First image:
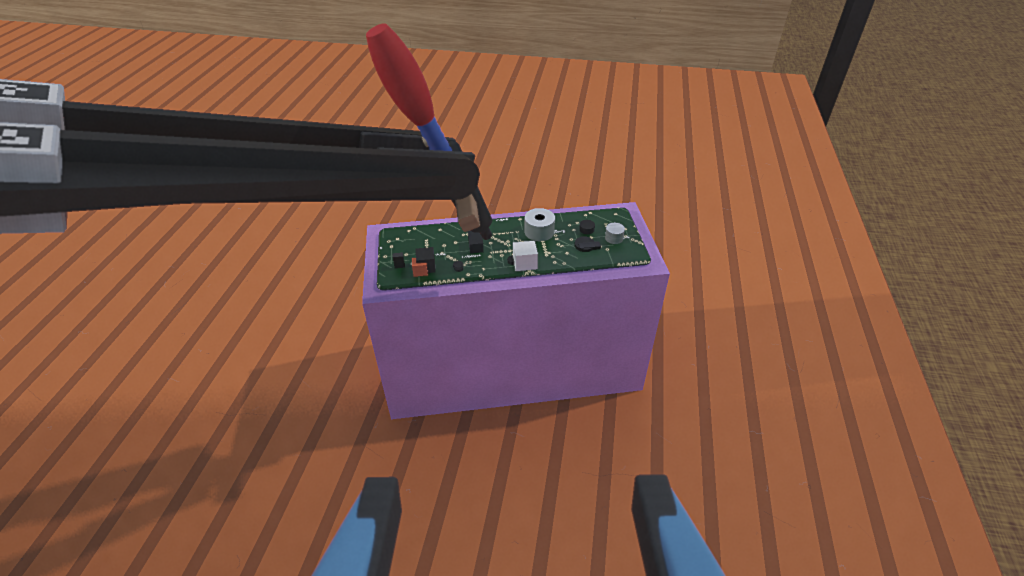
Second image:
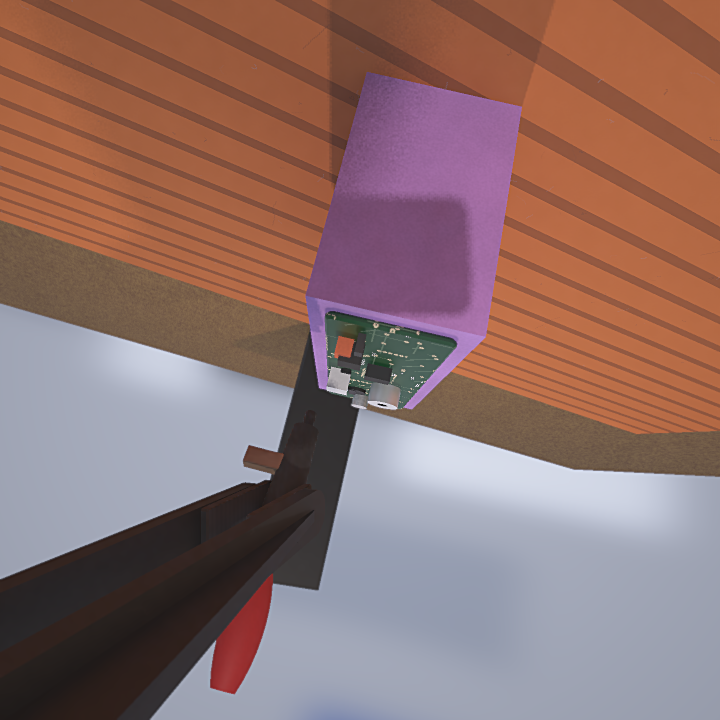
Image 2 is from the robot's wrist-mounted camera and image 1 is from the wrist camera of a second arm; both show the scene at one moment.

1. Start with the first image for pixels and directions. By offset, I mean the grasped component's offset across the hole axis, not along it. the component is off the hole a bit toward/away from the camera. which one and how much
toward, 26.6 mm
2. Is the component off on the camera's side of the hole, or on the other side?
the camera's side
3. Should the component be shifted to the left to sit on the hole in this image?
No
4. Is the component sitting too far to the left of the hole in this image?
Yes
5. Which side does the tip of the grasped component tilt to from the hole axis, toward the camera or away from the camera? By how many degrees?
away, 4.5°
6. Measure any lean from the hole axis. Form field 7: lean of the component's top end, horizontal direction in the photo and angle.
Left, 19.6°
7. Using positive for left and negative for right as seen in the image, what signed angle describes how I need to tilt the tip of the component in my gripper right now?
19.6°
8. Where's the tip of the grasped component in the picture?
(487,236)
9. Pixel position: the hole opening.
(539,217)
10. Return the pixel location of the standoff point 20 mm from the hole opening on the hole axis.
(541,173)
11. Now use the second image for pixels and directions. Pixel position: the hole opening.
(382,405)
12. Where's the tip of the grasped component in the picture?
(311,412)
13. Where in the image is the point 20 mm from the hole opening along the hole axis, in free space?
(371,457)
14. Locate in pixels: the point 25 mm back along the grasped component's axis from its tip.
(288,484)
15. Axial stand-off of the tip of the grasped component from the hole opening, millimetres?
12.0 mm
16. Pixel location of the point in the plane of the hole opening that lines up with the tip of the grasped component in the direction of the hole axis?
(320,378)
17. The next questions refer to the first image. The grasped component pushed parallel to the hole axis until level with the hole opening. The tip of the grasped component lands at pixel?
(488,262)
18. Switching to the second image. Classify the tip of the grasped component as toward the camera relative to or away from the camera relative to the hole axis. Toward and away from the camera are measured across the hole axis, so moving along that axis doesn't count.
toward
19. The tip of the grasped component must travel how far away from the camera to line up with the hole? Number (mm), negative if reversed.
22.4
